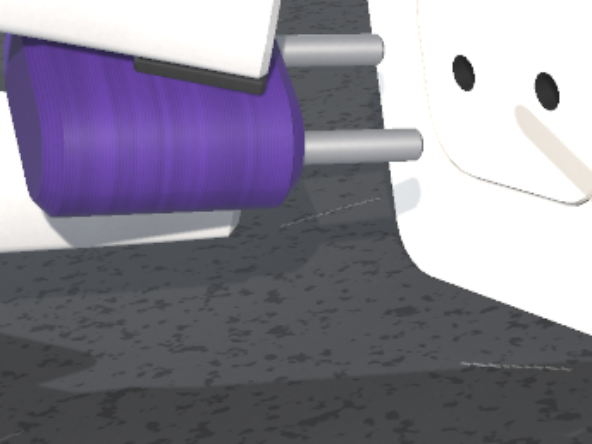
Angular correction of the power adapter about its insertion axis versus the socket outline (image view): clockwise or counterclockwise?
counterclockwise
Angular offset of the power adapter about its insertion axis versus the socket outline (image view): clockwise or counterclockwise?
clockwise
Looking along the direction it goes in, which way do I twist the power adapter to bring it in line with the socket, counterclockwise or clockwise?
Twist it 33.1° counterclockwise.
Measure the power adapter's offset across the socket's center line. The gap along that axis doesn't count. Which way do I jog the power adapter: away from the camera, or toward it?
toward
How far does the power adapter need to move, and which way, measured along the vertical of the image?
2.2 mm toward the bottom
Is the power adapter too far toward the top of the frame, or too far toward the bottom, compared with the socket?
Too far toward the top
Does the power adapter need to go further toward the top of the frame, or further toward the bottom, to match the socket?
Further toward the bottom
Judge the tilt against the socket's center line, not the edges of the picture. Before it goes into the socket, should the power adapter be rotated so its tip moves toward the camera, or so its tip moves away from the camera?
It should be rotated so its tip moves away from the camera.
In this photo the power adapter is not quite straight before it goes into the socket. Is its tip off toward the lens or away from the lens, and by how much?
Toward the lens, 9.5°
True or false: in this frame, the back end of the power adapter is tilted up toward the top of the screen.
True
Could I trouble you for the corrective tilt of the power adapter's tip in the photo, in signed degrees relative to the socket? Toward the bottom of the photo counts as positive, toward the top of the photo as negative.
-14.0°
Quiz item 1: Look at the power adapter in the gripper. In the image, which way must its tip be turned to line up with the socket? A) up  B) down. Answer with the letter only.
A
